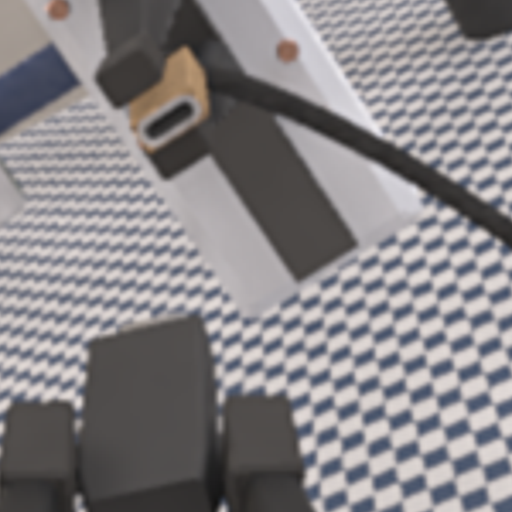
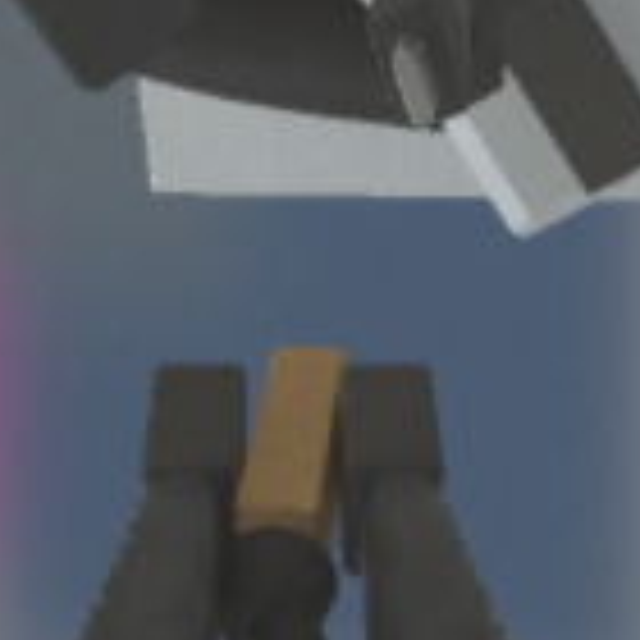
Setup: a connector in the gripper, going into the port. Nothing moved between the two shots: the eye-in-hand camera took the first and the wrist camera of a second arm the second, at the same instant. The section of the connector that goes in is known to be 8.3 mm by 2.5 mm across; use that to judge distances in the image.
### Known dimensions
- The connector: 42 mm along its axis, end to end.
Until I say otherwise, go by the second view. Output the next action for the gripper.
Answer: Roll the connector 19.5 degrees anticlockwise, as seen from its tail end. Shift the connector 4.5 mm to the left and 7.9 mm away from the viewer. Then guide it straight in.
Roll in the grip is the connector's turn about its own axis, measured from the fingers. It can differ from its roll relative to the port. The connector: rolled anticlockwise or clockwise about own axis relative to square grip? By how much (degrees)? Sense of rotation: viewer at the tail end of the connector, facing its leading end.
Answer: anticlockwise, 13.3 degrees
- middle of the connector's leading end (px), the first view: x=152, y=326
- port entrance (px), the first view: x=169, y=120
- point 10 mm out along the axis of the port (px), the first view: x=170, y=140
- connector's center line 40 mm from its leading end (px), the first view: x=149, y=505
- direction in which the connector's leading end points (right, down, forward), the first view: [0.01, -0.35, 0.94]
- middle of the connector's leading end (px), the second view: x=413, y=89
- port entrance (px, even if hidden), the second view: x=309, y=410
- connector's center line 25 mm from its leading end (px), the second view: x=423, y=14
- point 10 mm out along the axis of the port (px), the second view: x=320, y=353
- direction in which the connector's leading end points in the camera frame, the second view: [-0.10, 0.36, -0.93]
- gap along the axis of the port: 56.0 mm
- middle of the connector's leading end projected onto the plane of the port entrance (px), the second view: x=380, y=330
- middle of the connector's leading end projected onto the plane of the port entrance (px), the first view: x=150, y=174
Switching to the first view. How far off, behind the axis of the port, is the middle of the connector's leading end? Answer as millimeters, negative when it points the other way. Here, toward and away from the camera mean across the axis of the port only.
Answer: 8.5
